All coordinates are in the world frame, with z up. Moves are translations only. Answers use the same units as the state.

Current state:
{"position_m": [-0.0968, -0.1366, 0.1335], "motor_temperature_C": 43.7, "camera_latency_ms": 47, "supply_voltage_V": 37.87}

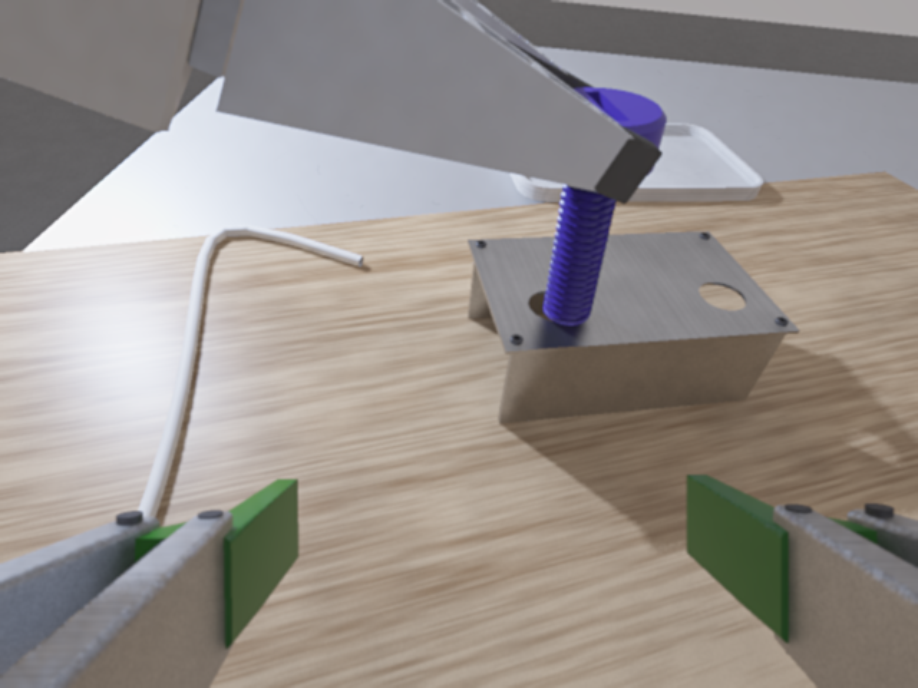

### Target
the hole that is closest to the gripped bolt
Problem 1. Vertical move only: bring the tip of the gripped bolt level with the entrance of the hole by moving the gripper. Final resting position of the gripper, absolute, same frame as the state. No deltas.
[-0.0968, -0.1366, 0.1316]
